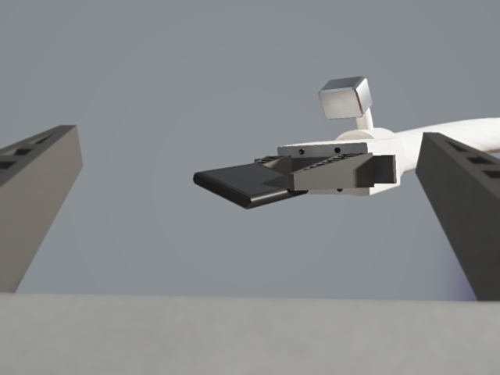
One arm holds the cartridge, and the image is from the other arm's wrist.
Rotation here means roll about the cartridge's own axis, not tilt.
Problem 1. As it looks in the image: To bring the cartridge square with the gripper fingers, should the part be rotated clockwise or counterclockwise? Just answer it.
Counterclockwise
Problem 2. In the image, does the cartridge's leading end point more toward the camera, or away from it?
Toward
